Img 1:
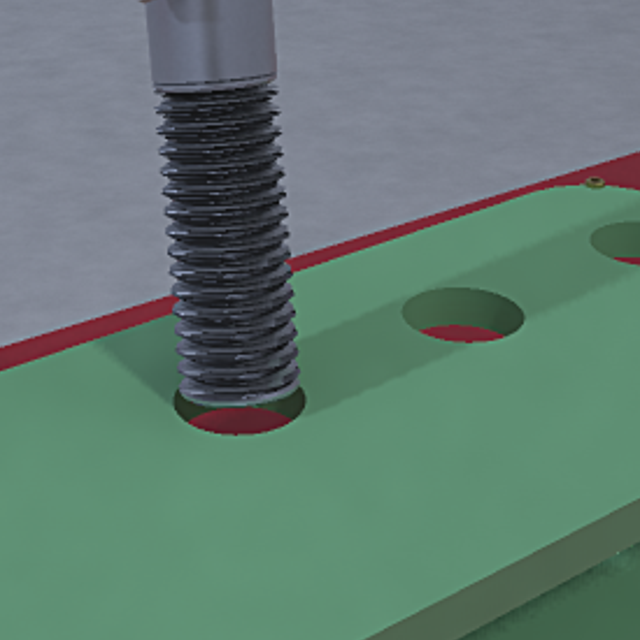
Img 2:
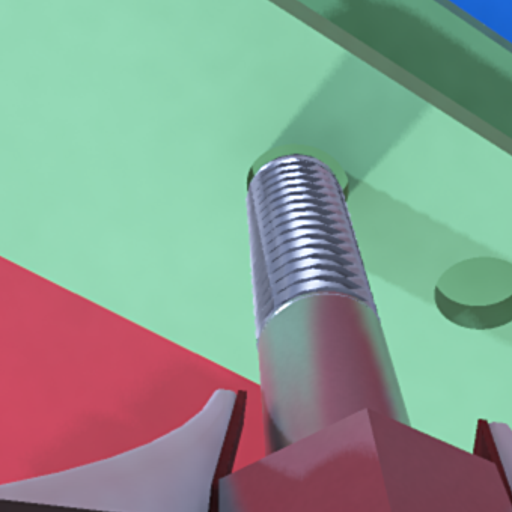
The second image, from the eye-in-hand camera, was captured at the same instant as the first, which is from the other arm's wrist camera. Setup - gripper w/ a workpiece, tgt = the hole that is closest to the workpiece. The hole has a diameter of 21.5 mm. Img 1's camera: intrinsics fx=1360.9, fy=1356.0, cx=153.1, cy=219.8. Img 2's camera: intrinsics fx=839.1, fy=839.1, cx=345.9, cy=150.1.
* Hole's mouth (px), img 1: (239, 399)
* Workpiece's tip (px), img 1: (240, 389)
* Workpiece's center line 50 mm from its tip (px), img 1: (214, 79)
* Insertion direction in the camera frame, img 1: [0.05, 0.92, 0.40]
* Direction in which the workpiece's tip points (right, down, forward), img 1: [0.09, 0.98, 0.18]
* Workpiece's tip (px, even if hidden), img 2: (294, 195)
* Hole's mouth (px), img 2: (297, 187)
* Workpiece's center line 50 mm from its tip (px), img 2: (321, 345)
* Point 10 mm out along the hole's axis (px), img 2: (292, 216)
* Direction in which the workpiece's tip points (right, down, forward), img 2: [-0.14, -0.41, 0.90]
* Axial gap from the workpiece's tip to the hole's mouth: 2.2 mm
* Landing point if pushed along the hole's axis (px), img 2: (295, 189)
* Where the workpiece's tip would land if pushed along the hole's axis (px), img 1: (240, 401)

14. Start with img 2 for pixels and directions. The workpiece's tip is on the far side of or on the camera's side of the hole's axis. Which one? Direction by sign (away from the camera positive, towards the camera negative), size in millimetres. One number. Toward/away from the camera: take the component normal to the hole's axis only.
0.5

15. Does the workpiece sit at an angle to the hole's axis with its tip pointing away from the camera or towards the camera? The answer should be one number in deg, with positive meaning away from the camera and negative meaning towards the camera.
9

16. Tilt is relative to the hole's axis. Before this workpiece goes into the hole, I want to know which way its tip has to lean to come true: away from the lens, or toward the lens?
Toward the lens

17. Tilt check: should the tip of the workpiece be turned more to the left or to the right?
right

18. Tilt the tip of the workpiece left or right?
Right

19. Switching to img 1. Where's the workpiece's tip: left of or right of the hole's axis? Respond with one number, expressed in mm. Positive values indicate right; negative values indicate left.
0.2
